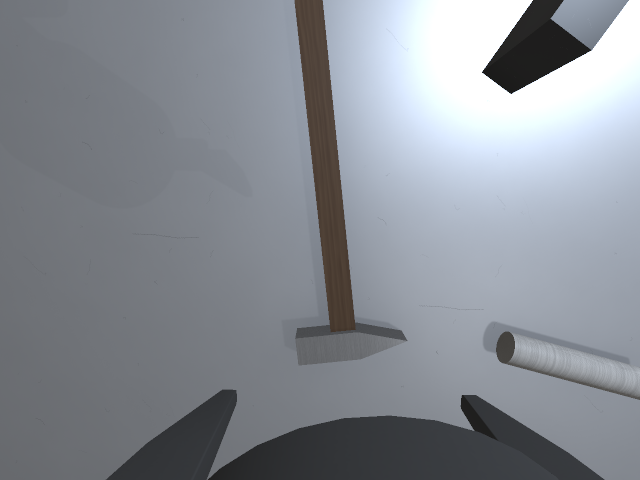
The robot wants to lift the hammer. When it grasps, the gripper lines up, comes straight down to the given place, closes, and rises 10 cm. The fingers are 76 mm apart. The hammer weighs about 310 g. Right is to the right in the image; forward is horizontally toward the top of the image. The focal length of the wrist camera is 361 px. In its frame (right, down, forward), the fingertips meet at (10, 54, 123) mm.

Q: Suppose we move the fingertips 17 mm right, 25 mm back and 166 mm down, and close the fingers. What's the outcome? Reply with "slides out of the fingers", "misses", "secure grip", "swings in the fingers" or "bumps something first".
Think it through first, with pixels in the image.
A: Open fingertips: (308, 311) and (403, 313)
Their height above the table: 10 mm
Way in: clear.
The fingers overlap it by 6 mm from their tips.
Width at the pads: 20 mm
Once gripped, the pads press on it about 5° from head-on.
Weight: about 310 g
Center of mass: (338, 314), 4 mm horizontally from the middle of where it's gripped
The pads can hold that.
Answer: secure grip

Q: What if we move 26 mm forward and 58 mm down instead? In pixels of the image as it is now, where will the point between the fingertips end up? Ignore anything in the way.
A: (340, 282)

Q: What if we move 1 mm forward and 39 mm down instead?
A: (342, 347)
